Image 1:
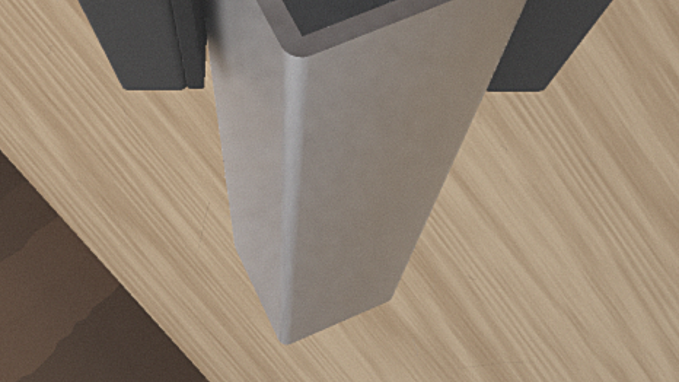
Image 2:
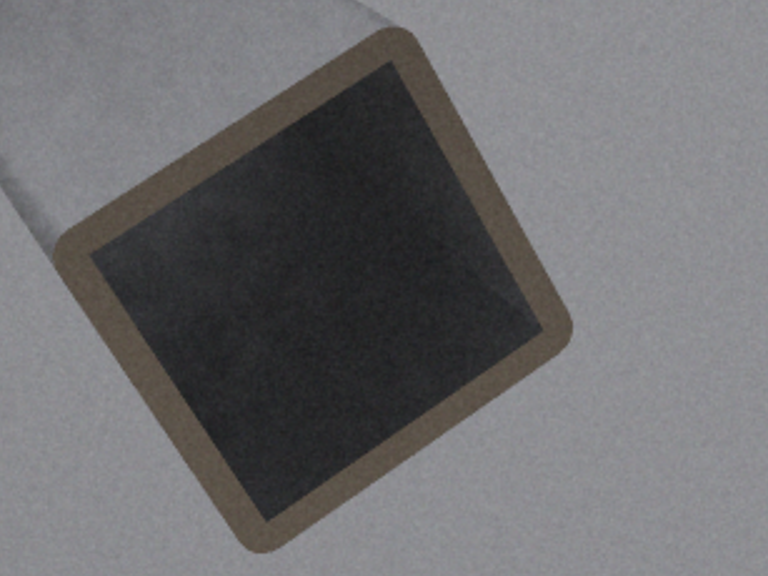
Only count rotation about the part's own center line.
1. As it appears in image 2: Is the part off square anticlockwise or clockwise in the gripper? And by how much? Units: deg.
clockwise, 25 degrees
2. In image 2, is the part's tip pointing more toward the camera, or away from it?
toward
